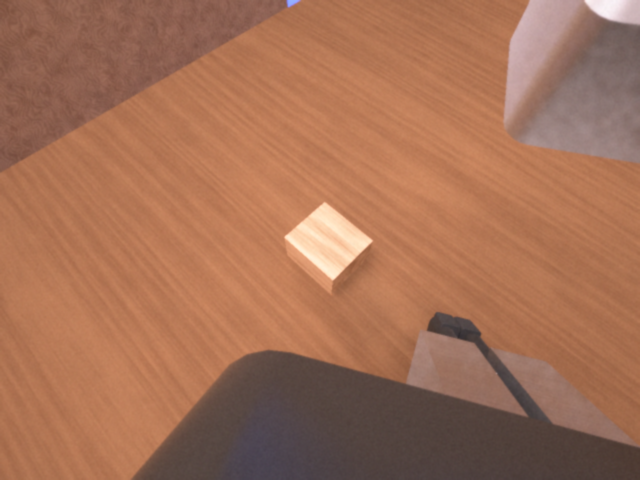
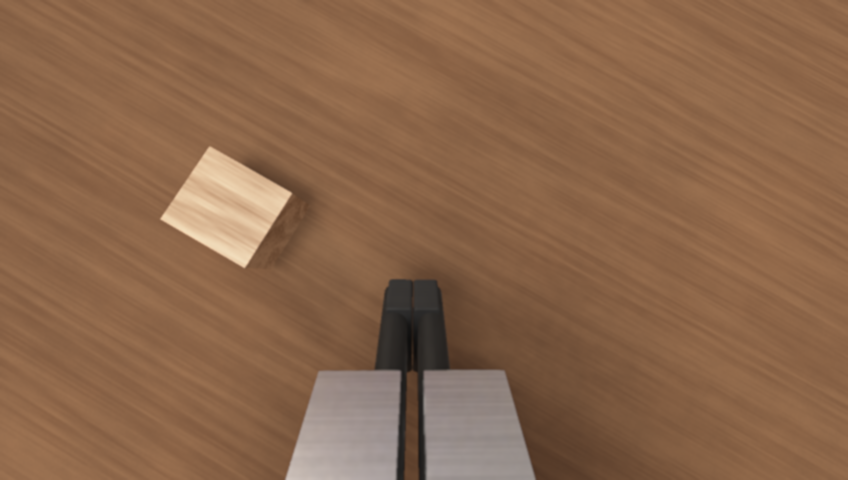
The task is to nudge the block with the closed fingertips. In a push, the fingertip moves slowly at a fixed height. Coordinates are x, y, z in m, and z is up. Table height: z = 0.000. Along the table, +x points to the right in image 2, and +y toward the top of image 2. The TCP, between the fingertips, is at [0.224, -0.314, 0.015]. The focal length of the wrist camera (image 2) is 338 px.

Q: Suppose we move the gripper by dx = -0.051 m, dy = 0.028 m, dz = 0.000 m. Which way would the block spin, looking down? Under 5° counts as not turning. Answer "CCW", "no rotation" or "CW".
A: no rotation
